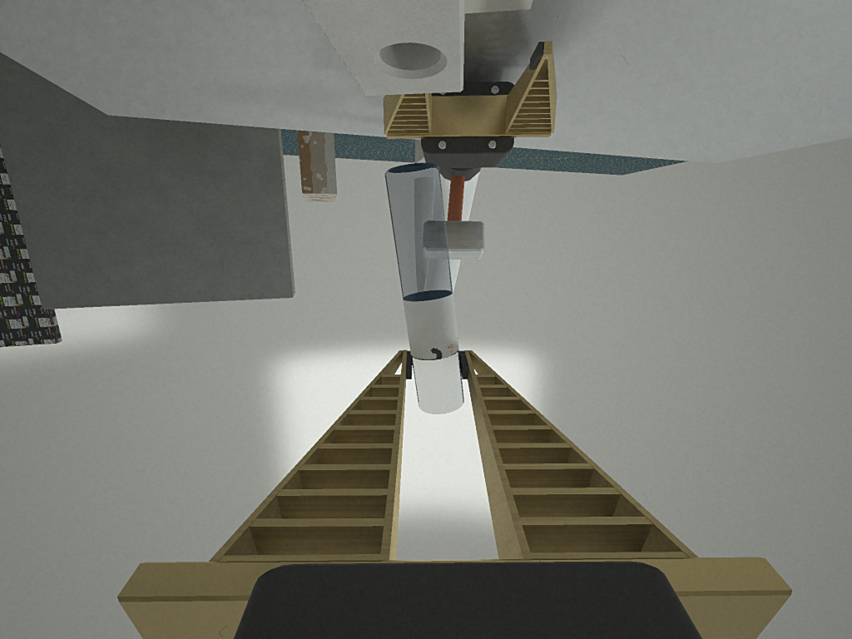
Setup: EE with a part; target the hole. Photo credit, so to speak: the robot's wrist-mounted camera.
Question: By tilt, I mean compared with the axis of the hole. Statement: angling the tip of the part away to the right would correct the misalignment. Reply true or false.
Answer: true
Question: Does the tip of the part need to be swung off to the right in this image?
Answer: Yes.
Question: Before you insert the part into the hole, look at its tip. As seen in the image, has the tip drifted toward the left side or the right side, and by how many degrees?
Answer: The left side, 7 degrees
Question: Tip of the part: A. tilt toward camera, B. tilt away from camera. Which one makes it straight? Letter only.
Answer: B
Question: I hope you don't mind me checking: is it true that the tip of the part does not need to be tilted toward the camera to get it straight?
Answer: Yes
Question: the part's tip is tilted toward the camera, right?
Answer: yes
